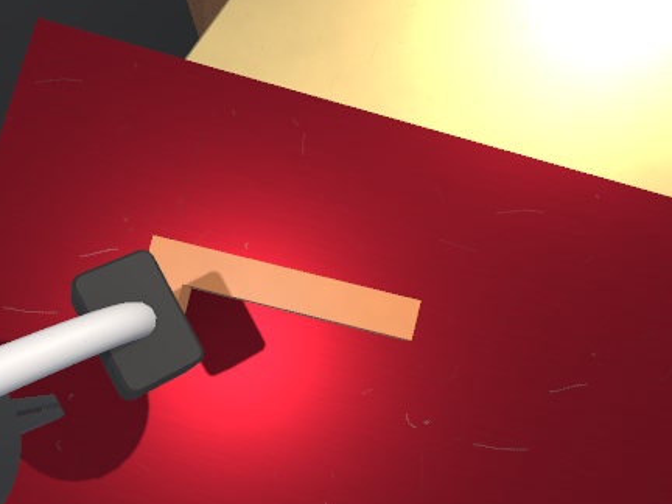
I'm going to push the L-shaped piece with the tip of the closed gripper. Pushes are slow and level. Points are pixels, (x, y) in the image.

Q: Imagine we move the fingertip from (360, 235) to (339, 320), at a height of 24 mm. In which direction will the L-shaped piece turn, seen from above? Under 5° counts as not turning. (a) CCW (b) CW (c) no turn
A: b
